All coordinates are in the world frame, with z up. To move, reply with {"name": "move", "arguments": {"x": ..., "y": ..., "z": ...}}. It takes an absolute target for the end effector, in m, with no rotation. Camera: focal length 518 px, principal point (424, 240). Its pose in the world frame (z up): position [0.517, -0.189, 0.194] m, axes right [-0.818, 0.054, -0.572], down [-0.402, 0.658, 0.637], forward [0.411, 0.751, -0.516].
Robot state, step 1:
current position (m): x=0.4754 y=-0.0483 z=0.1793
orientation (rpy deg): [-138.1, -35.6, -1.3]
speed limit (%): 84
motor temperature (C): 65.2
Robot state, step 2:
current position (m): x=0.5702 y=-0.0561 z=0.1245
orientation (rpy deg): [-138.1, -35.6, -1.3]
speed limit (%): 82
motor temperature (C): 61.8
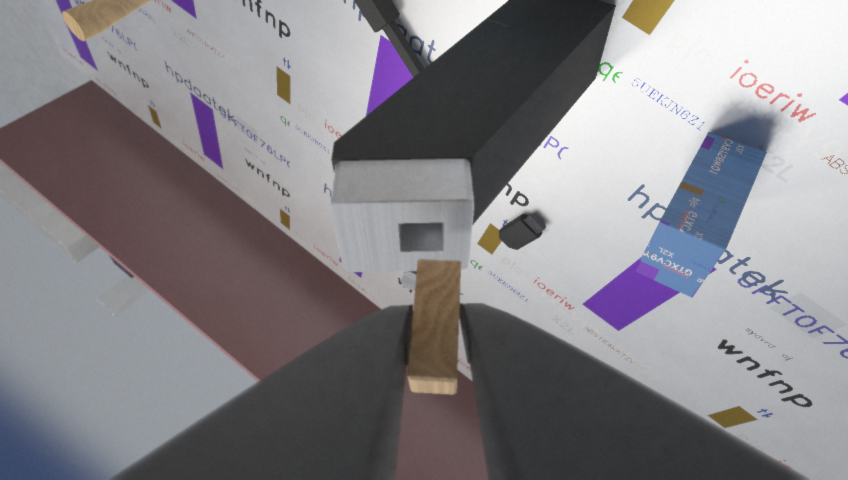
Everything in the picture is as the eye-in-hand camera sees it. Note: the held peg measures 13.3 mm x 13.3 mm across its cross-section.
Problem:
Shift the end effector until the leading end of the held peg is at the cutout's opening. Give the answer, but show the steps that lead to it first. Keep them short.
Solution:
Now at x=0.5702 y=-0.0561 z=0.1245
Move by x=0.0139 y=0.0025 z=-0.0094
x: 0.5702 + 0.0139 = 0.5841
y: -0.0561 + 0.0025 = -0.0536
z: 0.1245 - 0.0094 = 0.1151
Answer: {"name": "move", "arguments": {"x": 0.5841, "y": -0.0536, "z": 0.1151}}
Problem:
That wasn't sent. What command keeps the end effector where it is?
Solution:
{"name": "move", "arguments": {"x": 0.5702, "y": -0.0561, "z": 0.1245}}
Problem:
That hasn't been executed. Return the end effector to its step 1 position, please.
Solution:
{"name": "move", "arguments": {"x": 0.4754, "y": -0.0483, "z": 0.1793}}
